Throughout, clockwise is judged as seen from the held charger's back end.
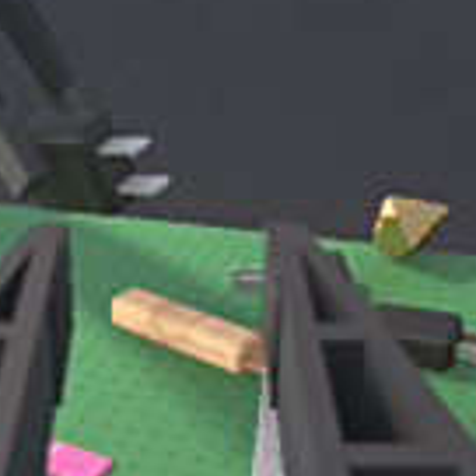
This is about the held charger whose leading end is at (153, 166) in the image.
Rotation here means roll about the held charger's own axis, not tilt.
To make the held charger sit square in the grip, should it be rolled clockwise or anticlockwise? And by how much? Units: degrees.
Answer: 17.2° anticlockwise

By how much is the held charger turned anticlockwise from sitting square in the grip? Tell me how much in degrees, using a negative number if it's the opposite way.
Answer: -17.2
